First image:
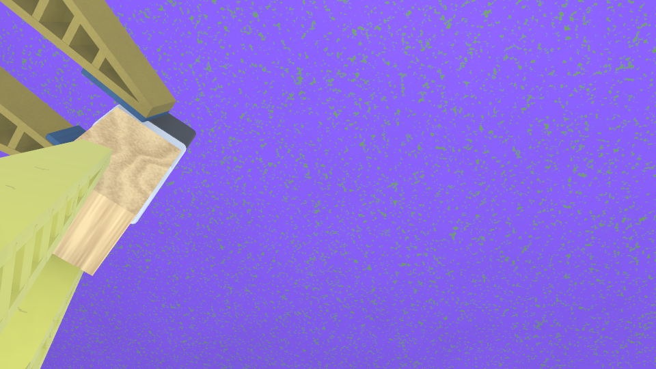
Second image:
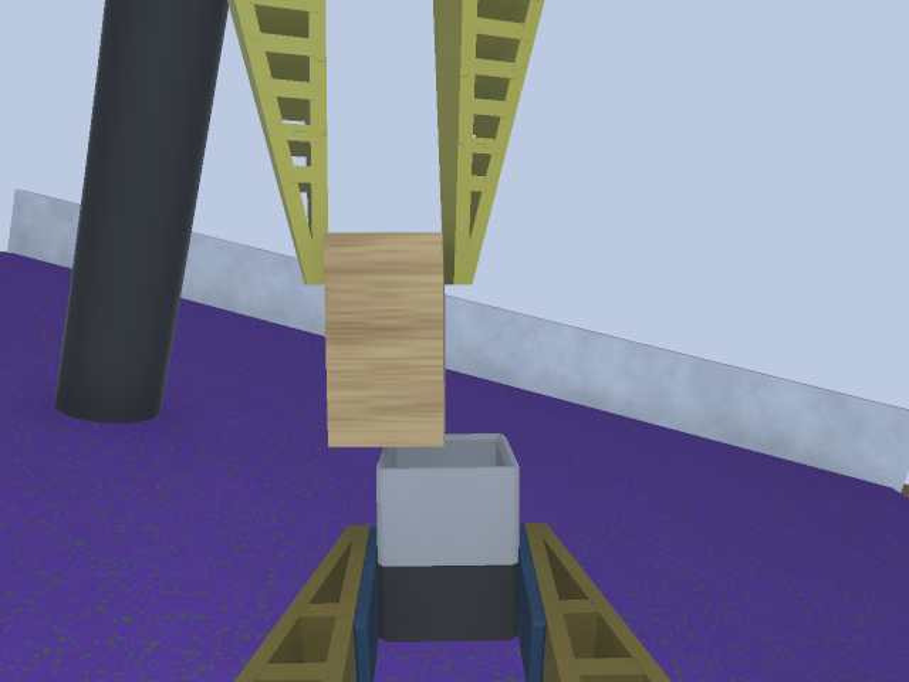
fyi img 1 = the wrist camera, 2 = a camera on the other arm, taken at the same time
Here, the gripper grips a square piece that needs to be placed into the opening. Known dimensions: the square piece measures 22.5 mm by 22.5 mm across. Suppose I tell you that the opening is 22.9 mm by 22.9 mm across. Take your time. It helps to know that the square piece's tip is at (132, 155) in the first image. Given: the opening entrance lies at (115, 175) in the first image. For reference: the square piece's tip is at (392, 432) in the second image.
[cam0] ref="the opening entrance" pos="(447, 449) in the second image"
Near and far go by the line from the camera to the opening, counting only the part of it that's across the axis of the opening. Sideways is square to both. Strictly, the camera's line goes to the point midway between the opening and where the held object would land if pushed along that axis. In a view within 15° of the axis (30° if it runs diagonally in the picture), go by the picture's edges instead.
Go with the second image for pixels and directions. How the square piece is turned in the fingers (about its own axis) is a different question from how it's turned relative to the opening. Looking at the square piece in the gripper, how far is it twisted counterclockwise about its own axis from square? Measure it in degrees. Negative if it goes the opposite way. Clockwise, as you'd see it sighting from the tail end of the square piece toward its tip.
-17.8
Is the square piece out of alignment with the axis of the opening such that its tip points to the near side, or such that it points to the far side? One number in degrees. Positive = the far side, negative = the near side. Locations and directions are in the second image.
0.0
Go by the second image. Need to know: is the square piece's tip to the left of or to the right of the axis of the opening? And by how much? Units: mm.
left, 11.7 mm
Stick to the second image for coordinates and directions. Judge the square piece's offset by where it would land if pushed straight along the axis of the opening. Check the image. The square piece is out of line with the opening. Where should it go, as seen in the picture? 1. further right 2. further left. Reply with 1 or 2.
1
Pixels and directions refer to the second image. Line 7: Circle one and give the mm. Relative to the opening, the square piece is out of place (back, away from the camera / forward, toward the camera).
Back, away from the camera, 1.6 mm
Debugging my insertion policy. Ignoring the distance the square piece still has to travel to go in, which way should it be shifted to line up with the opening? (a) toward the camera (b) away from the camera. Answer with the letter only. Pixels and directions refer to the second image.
a
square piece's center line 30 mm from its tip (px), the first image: (91, 200)
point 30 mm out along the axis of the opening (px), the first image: (73, 222)
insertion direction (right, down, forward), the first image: [0.00, -0.44, 0.90]
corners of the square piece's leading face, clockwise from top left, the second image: (348, 421), (445, 421), (443, 446), (328, 446)
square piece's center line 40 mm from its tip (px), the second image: (389, 243)
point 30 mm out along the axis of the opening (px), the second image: (446, 307)
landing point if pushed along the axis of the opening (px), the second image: (392, 448)
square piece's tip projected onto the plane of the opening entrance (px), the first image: (135, 151)
